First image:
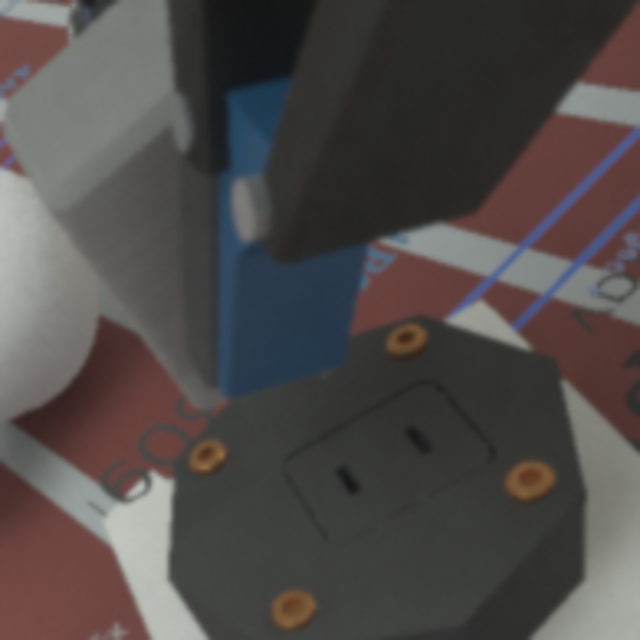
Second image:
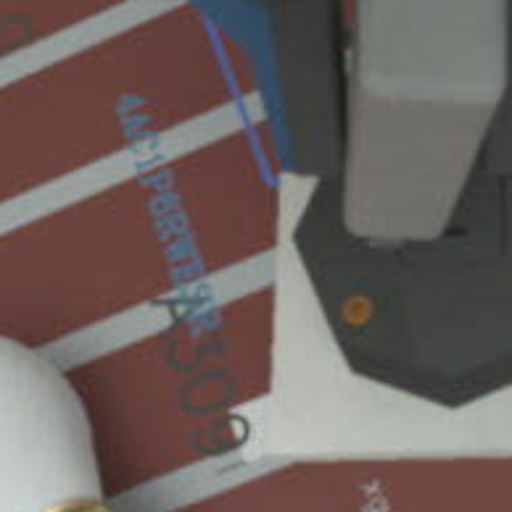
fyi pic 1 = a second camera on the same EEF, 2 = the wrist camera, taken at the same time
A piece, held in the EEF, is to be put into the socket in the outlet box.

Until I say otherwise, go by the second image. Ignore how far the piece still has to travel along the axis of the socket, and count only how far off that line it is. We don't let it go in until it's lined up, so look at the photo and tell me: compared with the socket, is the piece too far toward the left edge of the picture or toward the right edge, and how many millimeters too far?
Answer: Toward the left edge, 13.7 mm

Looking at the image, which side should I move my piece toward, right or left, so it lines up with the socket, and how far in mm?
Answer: Right, 13.7 mm

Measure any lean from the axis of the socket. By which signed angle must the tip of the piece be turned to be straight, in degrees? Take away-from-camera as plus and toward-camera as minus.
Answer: -9°

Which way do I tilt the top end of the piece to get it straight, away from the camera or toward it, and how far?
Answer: Away from the camera, 9 degrees

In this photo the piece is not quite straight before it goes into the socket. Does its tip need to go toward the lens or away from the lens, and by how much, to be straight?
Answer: Toward the lens, 9°

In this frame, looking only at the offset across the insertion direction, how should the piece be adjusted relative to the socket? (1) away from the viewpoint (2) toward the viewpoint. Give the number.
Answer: 1

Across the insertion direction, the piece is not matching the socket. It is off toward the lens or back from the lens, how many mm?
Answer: Toward the lens, 7.1 mm.

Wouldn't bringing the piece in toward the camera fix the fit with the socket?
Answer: No

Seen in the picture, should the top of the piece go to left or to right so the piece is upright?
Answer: left
